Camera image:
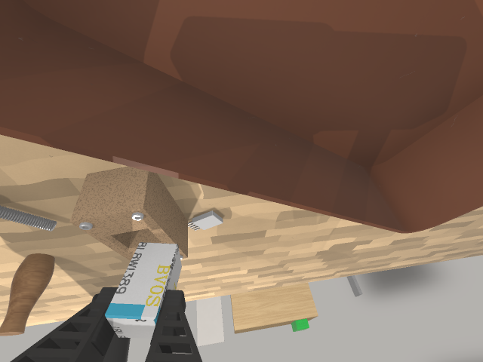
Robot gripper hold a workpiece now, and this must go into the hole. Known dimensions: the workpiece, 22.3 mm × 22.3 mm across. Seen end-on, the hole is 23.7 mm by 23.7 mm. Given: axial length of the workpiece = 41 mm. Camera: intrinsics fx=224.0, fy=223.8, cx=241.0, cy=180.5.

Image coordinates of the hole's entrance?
[136, 241]
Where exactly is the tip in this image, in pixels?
[162, 254]
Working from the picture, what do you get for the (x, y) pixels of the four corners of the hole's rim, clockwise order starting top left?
[108, 237], [146, 230], [161, 244], [128, 251]
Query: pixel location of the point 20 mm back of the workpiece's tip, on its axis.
[150, 285]
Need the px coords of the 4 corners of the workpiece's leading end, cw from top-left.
[141, 242], [177, 243], [180, 264], [148, 263]
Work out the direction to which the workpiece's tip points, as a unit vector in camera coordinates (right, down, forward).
[0.02, -0.58, 0.82]
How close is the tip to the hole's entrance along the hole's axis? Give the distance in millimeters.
12.6 mm
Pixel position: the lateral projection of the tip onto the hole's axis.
[134, 260]
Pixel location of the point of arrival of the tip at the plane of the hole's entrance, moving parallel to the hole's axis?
[163, 235]
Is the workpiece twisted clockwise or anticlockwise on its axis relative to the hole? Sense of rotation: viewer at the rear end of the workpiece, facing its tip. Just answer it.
clockwise
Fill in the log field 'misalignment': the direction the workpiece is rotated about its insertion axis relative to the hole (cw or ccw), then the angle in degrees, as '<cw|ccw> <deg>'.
cw 11
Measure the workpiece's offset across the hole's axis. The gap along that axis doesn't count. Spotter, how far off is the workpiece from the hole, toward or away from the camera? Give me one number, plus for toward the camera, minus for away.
+9.7 mm
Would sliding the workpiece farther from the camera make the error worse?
No
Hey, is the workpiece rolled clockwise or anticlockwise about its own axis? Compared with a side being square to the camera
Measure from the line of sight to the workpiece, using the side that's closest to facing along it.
anticlockwise
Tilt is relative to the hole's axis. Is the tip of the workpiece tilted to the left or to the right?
The tip is tilted to the right.
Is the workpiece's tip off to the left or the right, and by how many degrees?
The right, 14°
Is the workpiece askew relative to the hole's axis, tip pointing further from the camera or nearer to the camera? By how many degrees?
13 deg further
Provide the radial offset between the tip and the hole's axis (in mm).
18.5
